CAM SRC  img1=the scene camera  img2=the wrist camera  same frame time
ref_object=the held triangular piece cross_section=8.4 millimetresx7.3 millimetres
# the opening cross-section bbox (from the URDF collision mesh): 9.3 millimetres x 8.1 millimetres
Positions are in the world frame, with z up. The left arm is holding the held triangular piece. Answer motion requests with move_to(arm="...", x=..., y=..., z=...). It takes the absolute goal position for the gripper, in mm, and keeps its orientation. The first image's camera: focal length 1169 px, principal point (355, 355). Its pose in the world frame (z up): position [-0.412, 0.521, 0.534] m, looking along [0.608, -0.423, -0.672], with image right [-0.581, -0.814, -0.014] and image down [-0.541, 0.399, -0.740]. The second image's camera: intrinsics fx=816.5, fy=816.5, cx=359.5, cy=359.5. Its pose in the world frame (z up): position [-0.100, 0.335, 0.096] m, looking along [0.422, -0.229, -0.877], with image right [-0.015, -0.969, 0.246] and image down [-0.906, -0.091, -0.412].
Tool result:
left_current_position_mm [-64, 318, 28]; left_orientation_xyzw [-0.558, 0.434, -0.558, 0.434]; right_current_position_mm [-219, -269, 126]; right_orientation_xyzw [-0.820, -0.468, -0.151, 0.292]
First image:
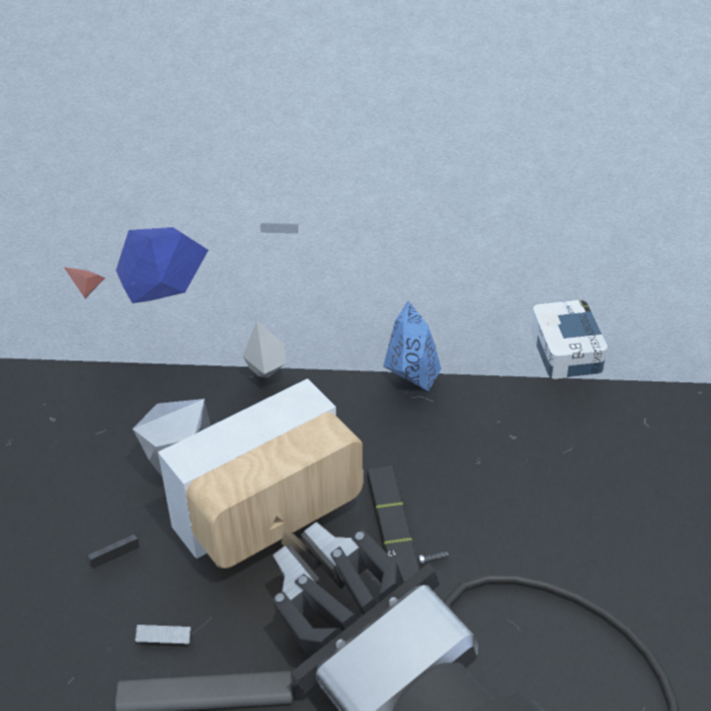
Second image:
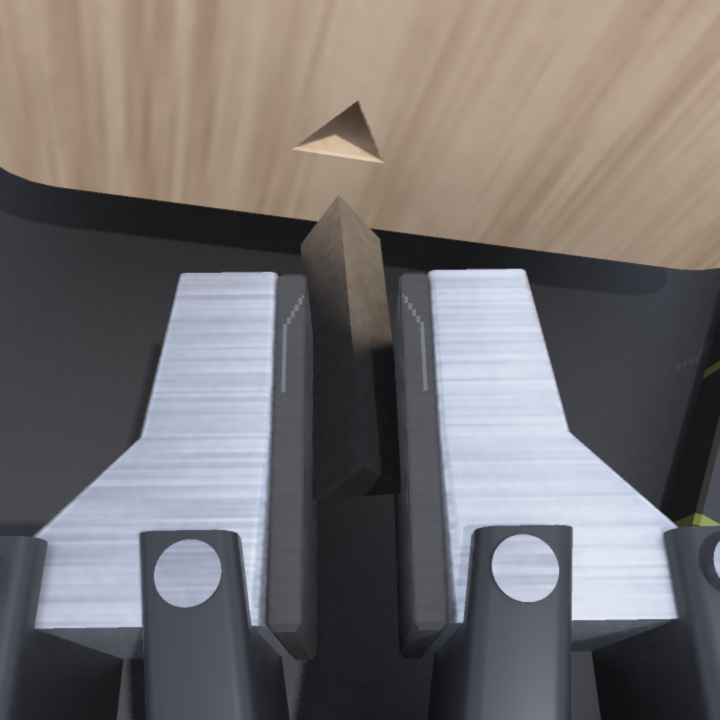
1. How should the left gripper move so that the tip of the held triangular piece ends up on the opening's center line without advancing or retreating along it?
move_to(arm="left", x=-64, y=318, z=31)
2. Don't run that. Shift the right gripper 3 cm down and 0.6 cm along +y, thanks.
move_to(arm="right", x=-219, y=-263, z=96)
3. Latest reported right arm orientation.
[-0.820, -0.468, -0.151, 0.292]
